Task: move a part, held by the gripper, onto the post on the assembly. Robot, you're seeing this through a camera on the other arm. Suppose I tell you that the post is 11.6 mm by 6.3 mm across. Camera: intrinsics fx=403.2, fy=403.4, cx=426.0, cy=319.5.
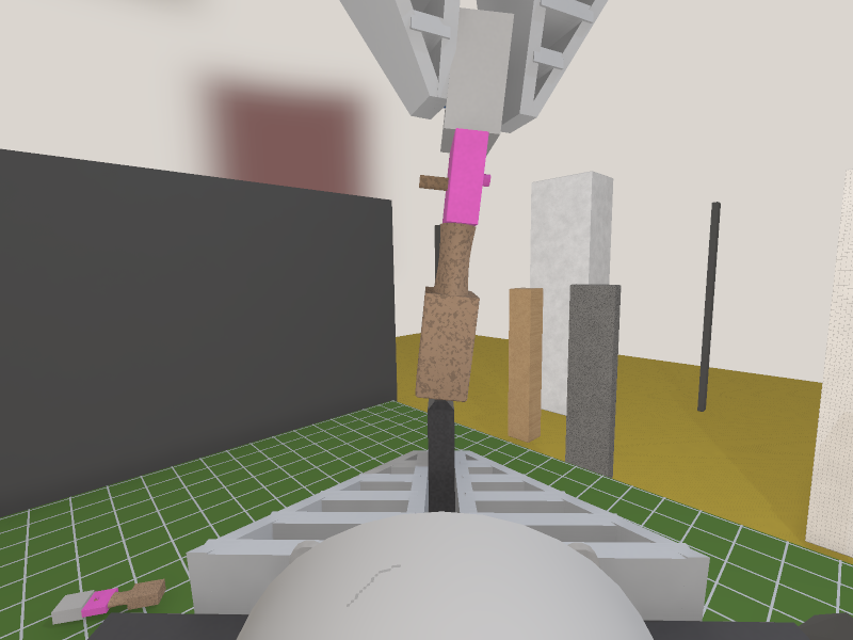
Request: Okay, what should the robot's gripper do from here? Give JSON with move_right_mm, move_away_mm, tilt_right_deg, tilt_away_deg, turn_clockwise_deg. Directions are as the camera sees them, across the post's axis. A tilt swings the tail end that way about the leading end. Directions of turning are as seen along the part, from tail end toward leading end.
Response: {"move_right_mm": 0.2, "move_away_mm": 4.5, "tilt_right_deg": -7, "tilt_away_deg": 5, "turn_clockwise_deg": 2}
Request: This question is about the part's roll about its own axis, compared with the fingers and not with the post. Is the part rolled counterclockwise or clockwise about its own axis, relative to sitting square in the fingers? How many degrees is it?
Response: Clockwise, 24°
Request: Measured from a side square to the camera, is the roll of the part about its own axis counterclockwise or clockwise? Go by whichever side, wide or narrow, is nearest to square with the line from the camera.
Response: Counterclockwise
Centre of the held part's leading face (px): (439, 387)
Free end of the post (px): (440, 397)
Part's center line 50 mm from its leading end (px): (464, 165)
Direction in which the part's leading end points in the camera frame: [-0.10, 0.98, 0.16]
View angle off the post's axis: 75°
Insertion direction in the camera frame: [0.01, 1.00, 0.08]
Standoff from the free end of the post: 3.5 mm
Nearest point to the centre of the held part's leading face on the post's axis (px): (440, 383)
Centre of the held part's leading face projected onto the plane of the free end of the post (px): (439, 402)
